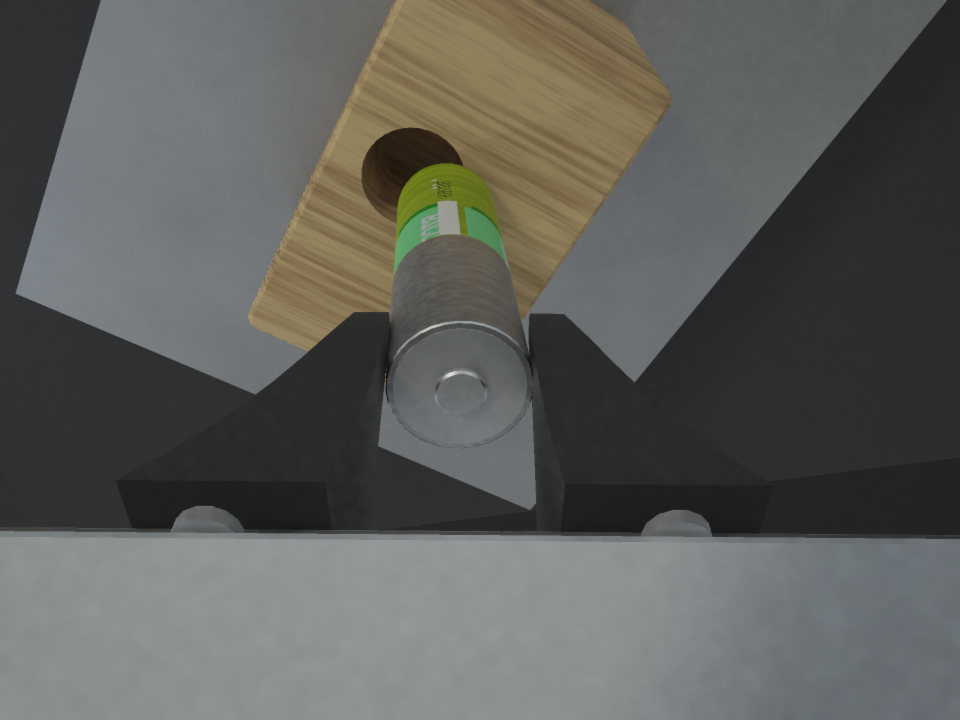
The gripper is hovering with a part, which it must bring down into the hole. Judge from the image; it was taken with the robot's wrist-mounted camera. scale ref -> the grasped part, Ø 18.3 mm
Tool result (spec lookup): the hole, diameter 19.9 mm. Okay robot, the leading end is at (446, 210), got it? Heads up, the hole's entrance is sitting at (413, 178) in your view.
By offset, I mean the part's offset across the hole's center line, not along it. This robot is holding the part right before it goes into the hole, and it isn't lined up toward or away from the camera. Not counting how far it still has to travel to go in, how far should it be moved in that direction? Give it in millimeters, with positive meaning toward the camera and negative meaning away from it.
+4 mm

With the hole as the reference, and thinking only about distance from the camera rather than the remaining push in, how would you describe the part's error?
Further from the camera than the target

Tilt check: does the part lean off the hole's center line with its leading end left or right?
left

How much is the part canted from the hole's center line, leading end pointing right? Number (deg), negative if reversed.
-3

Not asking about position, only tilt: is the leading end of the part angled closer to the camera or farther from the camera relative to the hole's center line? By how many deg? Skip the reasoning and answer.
farther, 5 deg

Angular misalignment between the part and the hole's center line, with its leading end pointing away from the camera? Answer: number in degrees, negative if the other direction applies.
5

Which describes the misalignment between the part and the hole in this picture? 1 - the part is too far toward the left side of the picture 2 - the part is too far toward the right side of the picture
2
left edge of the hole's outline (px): (361, 171)
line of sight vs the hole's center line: 22 deg
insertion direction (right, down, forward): [0.00, -0.56, 0.83]
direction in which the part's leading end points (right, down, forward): [-0.06, -0.49, 0.87]
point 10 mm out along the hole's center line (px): (409, 199)
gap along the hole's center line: 4 mm
